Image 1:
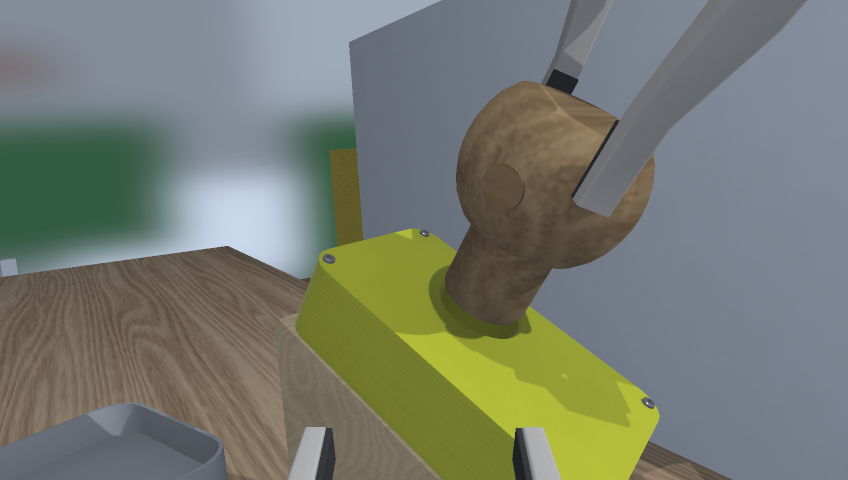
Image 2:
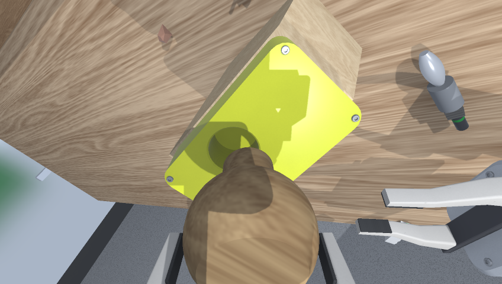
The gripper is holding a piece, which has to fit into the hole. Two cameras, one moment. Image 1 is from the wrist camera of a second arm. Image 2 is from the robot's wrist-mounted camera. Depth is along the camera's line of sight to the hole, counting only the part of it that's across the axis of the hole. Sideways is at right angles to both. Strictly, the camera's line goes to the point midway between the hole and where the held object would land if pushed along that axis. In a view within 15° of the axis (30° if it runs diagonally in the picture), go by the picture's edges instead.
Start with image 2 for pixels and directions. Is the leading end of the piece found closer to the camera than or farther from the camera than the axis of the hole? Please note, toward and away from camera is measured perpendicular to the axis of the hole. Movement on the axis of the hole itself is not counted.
Farther
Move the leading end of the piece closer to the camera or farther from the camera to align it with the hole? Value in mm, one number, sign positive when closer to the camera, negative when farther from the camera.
4.7
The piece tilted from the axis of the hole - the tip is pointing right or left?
Left
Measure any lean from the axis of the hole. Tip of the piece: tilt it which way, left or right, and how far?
2° to the right
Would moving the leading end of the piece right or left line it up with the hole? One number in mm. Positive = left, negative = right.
9.6
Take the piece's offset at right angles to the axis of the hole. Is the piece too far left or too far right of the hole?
right
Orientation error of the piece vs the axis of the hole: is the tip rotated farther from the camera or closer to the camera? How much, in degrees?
0 degrees
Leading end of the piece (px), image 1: [483, 296]
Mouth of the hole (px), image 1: [481, 307]
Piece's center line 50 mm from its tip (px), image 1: [551, 173]
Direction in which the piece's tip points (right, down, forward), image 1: [-0.37, 0.80, 0.47]
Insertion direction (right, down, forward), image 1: [-0.37, 0.82, 0.44]
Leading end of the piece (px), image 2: [248, 167]
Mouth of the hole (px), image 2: [233, 151]
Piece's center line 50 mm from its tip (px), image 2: [250, 232]
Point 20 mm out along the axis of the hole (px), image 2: [231, 169]
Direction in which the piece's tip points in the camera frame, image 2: [-0.03, -0.48, 0.87]
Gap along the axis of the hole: 10.3 mm
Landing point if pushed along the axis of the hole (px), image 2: [248, 158]
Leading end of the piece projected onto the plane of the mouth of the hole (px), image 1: [470, 318]
